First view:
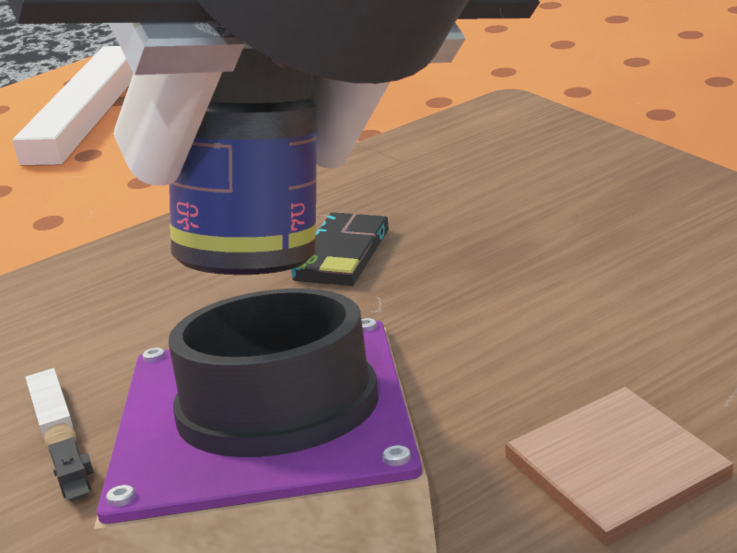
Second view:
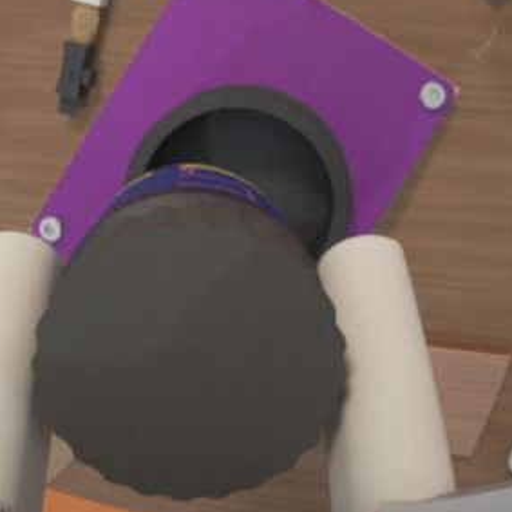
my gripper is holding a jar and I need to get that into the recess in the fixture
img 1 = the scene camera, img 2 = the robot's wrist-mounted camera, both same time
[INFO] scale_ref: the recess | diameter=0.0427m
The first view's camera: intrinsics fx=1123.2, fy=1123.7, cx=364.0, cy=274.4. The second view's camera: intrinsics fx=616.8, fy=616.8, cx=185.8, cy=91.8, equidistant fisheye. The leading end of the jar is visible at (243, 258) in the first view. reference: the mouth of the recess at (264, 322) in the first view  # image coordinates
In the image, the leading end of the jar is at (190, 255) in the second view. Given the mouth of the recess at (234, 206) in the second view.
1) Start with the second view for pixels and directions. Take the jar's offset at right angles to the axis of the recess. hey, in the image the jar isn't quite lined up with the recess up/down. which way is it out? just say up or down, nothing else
down

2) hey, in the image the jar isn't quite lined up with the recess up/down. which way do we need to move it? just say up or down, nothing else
up

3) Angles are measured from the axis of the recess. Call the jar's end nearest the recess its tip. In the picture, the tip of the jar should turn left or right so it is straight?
right

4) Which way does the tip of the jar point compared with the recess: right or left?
Left

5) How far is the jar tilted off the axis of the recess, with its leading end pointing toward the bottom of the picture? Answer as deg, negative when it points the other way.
-1
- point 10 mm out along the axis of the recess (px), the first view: (258, 286)
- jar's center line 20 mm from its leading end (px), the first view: (243, 178)
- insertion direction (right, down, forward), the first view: [0.12, 0.94, 0.33]
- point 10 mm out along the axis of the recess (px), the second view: (230, 213)
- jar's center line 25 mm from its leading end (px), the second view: (189, 297)
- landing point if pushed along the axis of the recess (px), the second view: (204, 233)
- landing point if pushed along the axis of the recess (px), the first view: (256, 336)
